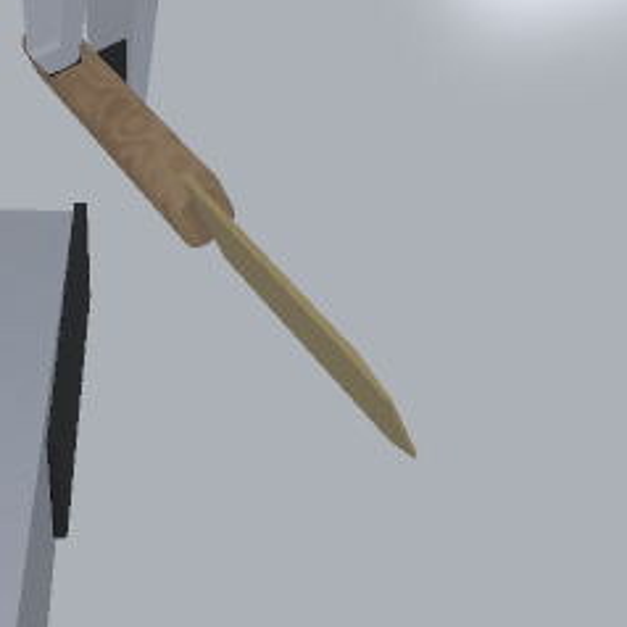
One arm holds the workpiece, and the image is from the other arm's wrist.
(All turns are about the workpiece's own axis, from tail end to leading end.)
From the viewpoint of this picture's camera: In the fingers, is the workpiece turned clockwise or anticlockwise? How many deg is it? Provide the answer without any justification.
12 degrees clockwise
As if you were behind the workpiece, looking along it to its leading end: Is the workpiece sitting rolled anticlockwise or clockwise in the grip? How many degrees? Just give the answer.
12 degrees anticlockwise
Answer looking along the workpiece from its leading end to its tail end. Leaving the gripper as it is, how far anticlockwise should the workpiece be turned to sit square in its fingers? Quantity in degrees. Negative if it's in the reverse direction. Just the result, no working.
12
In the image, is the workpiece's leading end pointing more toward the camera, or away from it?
Toward
